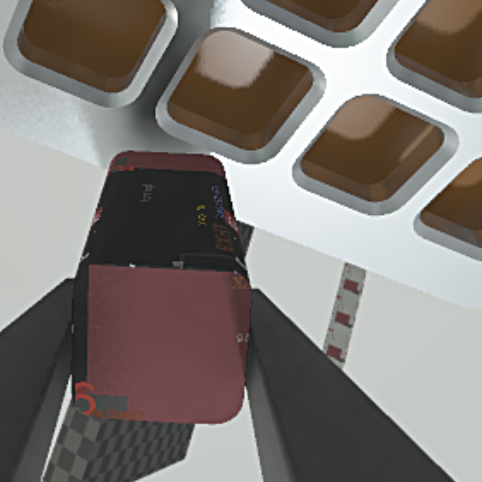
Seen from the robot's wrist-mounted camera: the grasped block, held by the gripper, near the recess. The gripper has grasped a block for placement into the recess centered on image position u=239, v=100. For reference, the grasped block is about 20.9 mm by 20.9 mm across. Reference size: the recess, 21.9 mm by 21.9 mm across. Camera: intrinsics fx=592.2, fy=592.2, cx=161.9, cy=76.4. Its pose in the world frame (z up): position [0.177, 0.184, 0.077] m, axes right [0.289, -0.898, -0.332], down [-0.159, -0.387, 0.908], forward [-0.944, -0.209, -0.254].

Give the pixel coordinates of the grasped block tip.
(165, 206)
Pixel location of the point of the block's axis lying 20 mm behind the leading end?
(163, 262)
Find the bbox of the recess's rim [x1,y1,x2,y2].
[158, 28, 324, 162]
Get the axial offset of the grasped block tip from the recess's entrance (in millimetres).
10.3
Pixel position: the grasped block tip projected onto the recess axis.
(243, 136)
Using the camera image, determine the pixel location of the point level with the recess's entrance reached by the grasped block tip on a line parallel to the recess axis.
(167, 168)
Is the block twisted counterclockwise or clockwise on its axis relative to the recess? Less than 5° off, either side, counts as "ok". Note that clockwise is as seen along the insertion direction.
counterclockwise
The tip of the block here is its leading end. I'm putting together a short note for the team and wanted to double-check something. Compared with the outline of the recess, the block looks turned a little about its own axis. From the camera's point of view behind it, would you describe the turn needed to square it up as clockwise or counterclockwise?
Clockwise
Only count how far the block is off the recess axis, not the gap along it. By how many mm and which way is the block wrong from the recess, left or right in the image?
13.9 mm left
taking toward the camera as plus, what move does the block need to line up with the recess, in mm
+16.0 mm
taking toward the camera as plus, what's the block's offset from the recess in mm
-16.0 mm
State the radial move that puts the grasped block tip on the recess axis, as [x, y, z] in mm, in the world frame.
[15.0, -4.3, -14.4]
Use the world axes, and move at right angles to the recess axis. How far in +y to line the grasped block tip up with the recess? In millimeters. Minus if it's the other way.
-4.3
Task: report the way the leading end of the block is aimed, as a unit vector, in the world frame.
[-0.88, -0.15, -0.44]
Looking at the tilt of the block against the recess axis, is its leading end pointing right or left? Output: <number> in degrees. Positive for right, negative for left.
-2
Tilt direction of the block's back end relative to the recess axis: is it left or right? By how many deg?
2° right
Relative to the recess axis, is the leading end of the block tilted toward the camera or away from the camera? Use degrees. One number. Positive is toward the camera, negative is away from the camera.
-21
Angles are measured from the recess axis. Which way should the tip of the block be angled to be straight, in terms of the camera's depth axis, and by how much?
Toward the camera, 21°
